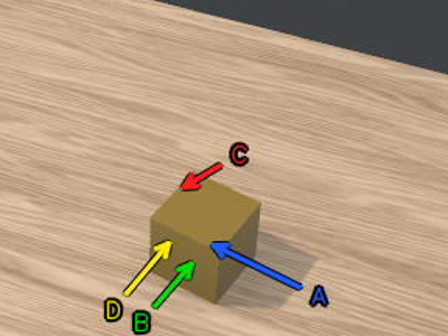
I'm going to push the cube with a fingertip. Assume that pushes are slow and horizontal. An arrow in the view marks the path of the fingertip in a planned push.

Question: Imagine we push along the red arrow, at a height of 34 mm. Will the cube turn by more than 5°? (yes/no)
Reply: yes
